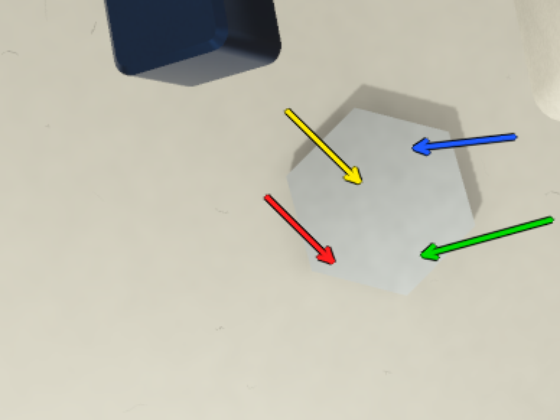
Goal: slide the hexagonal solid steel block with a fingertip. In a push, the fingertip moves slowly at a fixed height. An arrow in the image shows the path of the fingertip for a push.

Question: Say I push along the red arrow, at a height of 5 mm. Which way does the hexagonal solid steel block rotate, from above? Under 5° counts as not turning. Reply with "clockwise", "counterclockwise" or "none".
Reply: counterclockwise
